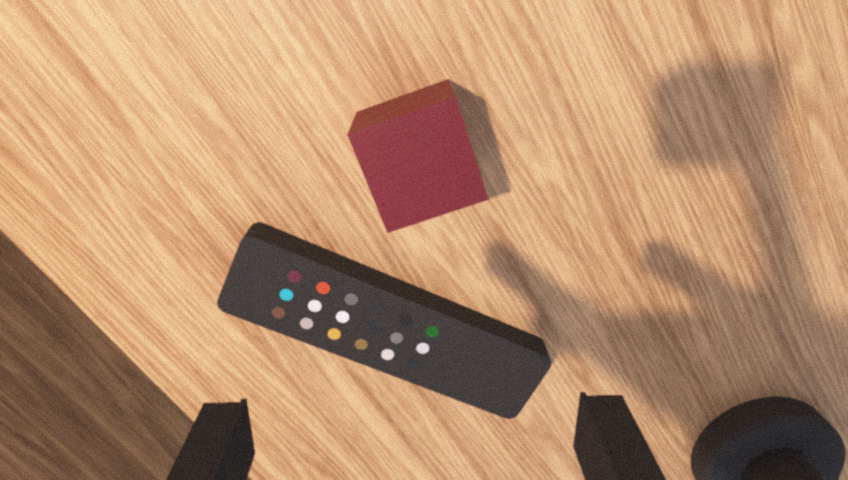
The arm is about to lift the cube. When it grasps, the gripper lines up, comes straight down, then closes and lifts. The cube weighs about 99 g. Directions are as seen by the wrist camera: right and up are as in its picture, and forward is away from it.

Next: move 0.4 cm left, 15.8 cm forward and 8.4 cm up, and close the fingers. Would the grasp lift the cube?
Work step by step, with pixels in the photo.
Open fingertips: (346, 132) and (477, 131)
Their height above the table: 2.5 cm
Way in: clear.
The fingers overlap it by 2.3 cm from their tips.
Width at the pads: 5.4 cm
Once gripped, the pads press on it about 10° from head-on.
Weight: about 99 g
Center of mass: (418, 153), 1.2 cm horizontally from the middle of where it's gripped
The pads can hold that.
Answer: Yes

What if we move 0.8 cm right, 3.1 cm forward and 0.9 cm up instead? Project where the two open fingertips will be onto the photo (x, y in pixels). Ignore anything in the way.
(324, 344) and (574, 340)
